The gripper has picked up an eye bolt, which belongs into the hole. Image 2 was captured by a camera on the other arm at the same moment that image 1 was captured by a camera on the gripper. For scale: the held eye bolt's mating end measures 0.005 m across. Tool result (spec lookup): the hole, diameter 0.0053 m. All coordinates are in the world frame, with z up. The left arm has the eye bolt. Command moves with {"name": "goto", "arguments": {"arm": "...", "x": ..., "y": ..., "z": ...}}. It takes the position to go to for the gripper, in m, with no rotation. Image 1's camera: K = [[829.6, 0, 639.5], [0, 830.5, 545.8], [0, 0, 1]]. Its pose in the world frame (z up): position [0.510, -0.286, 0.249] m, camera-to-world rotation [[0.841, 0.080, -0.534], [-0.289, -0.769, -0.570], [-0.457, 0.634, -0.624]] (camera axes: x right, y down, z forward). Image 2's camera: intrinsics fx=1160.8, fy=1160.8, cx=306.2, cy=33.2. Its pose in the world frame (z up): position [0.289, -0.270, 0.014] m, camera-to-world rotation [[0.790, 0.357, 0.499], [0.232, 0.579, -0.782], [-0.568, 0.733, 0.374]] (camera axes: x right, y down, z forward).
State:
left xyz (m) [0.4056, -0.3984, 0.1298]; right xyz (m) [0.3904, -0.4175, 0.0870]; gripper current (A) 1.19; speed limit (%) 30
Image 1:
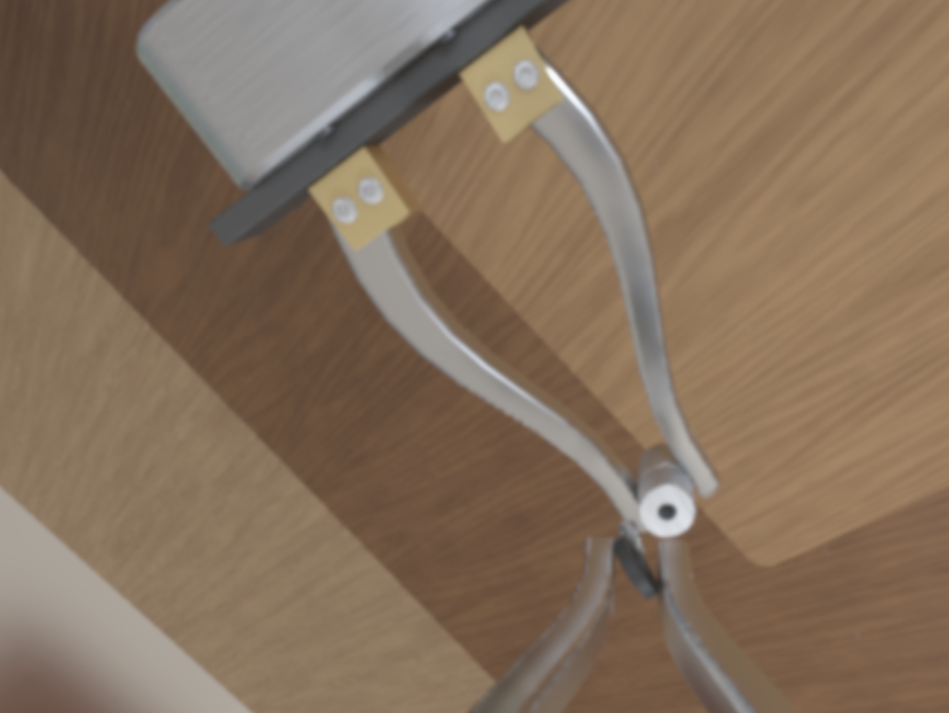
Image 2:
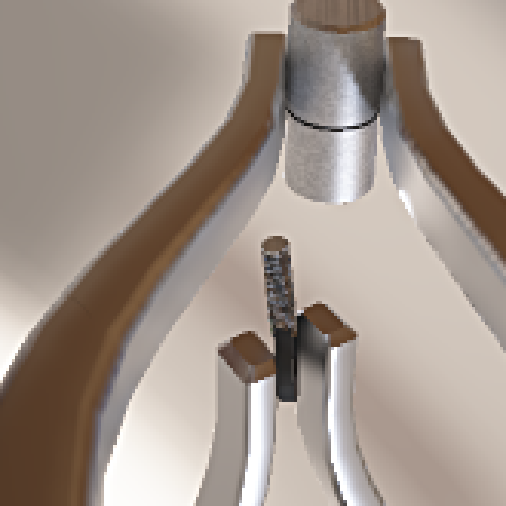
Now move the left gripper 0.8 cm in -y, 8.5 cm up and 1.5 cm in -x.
{"name": "goto", "arguments": {"arm": "left", "x": 0.3906, "y": -0.4064, "z": 0.2148}}

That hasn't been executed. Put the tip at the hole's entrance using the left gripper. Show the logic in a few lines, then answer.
Now at [0.4056, -0.3984, 0.1298]
Move by [0.0036, -0.0045, -0.0130]
x: 0.4056 + 0.0036 = 0.4092
y: -0.3984 - 0.0045 = -0.4029
z: 0.1298 - 0.0130 = 0.1168
=> {"name": "goto", "arguments": {"arm": "left", "x": 0.4092, "y": -0.4029, "z": 0.1168}}

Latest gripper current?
1.19 A
